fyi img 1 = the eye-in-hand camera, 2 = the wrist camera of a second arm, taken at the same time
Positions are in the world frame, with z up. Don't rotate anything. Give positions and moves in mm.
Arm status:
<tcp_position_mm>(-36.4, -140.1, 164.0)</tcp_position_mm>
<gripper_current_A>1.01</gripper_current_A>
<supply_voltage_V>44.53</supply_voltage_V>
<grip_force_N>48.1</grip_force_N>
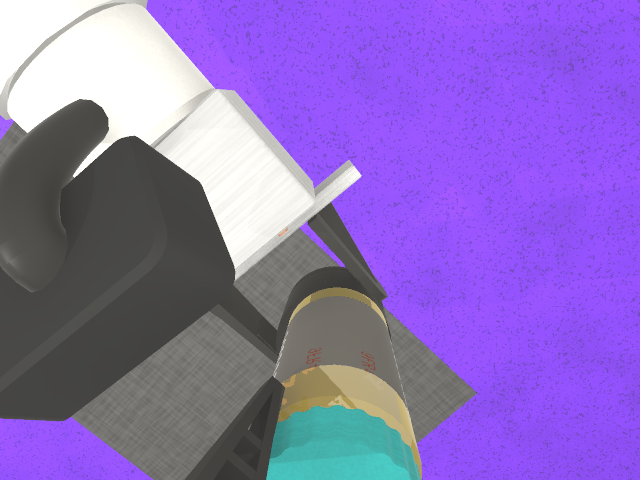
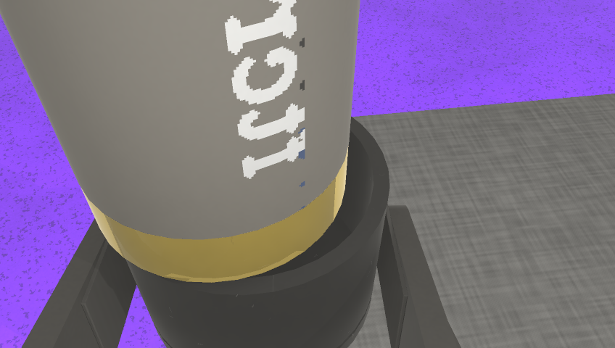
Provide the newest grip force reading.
48.1 N
